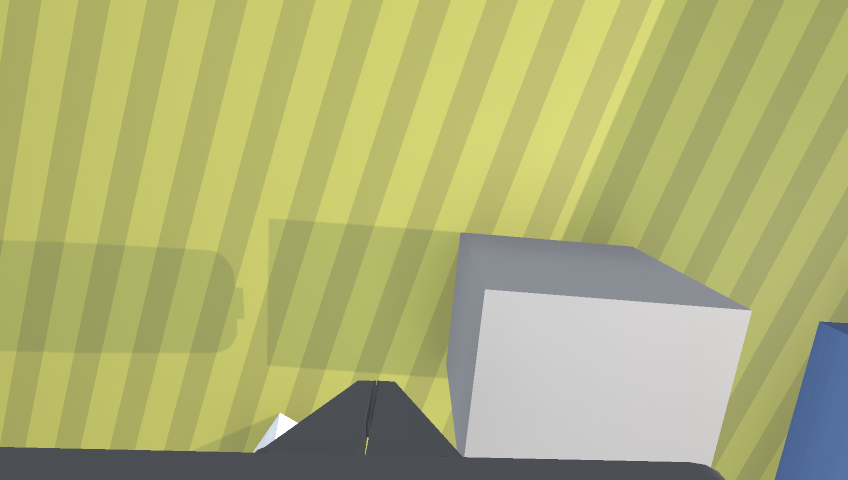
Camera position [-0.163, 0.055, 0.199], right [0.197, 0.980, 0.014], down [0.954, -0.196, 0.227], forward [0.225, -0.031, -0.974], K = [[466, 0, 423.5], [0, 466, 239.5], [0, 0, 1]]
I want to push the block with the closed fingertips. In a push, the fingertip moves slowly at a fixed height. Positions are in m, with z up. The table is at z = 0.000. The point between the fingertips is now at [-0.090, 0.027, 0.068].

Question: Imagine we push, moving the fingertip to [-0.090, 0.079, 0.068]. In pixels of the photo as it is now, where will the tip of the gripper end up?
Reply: [541, 356]

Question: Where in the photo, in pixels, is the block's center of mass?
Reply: [561, 343]

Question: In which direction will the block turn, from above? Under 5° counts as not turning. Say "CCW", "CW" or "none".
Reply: CW

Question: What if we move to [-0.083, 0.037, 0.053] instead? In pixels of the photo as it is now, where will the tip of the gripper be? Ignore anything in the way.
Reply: [411, 375]

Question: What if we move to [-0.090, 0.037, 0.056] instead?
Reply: [407, 362]

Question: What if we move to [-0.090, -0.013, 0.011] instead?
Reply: [296, 334]
